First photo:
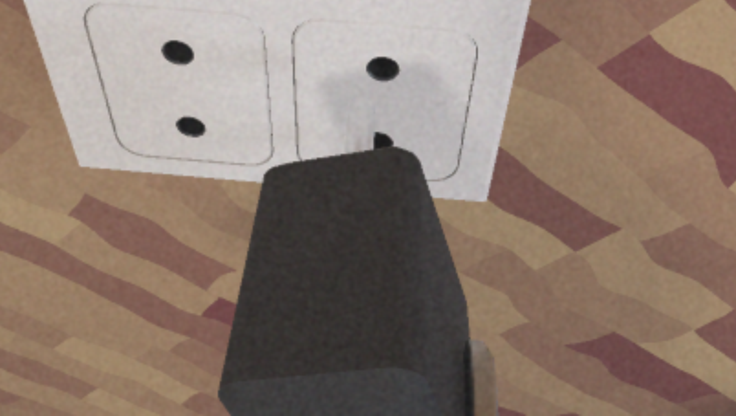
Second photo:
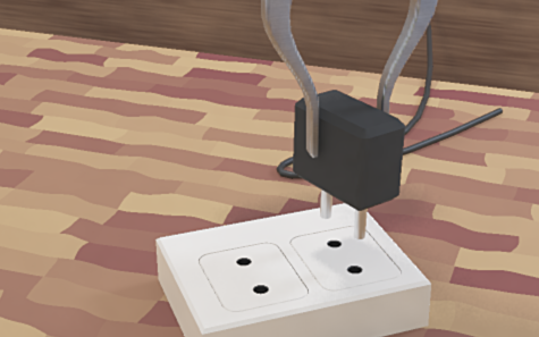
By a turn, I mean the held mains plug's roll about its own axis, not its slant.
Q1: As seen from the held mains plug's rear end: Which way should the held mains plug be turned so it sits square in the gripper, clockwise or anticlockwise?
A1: Clockwise
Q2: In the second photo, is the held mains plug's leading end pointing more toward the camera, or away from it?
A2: Away
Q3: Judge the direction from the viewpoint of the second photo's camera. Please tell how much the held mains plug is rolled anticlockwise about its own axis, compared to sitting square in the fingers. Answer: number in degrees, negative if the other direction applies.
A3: +17
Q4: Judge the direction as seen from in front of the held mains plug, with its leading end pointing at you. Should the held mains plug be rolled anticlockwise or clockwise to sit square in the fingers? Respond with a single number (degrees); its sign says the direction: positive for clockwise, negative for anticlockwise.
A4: -17
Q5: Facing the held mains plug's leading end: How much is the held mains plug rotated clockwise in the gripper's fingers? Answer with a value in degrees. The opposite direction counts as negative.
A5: +17
